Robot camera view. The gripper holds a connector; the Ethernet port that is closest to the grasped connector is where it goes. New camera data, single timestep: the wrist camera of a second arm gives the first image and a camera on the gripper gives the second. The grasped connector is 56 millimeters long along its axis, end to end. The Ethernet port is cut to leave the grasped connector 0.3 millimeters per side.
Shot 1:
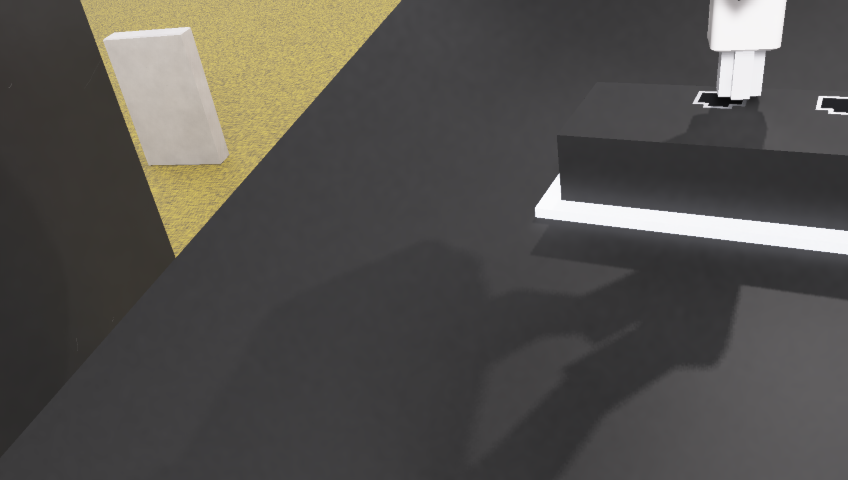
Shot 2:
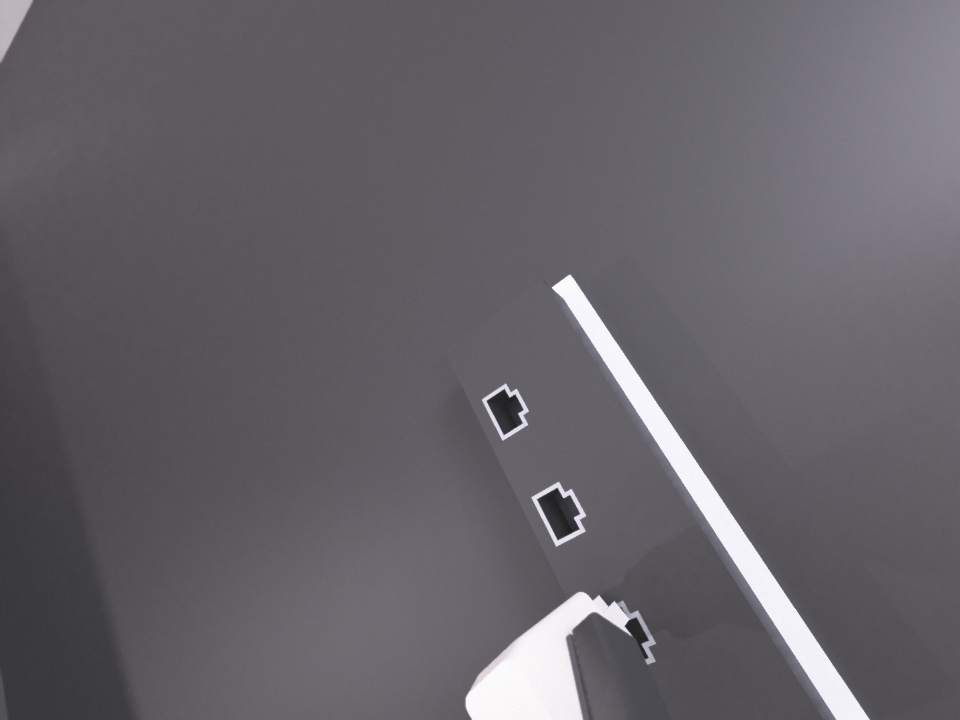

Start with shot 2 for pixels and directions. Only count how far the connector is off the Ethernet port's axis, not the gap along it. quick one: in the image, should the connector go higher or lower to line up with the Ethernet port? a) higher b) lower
b
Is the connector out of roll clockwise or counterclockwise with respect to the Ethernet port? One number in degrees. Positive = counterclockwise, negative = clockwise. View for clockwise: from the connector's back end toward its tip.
15
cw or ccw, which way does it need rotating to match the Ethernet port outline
cw
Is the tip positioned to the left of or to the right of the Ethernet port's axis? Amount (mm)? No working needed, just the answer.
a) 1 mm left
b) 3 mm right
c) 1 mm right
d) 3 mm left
d
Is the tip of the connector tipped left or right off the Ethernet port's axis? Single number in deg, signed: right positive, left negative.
1
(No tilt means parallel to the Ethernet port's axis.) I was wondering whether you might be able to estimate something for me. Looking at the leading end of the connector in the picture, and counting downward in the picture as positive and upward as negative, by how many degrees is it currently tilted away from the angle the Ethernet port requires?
+2°
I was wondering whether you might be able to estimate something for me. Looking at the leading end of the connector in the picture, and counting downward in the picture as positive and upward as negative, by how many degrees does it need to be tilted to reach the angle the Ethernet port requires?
-2°
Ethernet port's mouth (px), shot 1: (721, 98)
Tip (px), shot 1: (738, 92)
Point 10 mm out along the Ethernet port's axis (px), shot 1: (722, 66)
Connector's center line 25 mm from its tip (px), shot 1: (746, 8)
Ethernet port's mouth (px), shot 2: (622, 637)
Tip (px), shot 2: (606, 623)
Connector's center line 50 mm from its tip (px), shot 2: (531, 711)
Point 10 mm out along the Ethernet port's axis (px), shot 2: (613, 652)
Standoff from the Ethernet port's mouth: 2 mm
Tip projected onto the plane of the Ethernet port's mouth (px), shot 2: (608, 621)
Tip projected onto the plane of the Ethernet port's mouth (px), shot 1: (737, 97)
